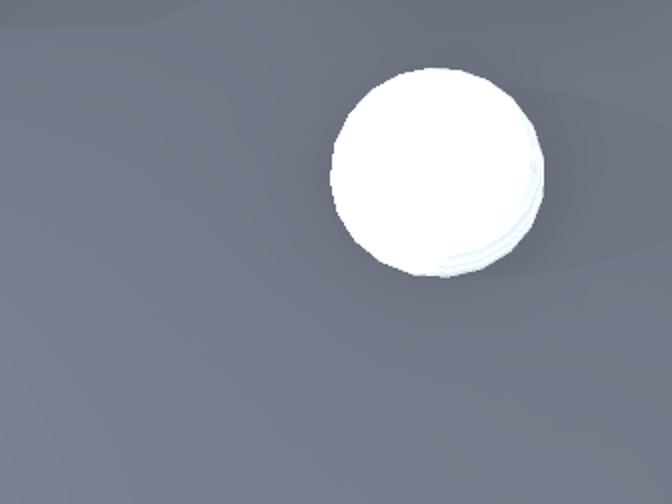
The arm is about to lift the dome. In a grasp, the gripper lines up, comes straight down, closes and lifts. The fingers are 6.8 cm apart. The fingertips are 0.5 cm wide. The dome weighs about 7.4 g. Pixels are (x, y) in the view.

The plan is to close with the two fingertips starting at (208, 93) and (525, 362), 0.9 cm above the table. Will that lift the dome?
No
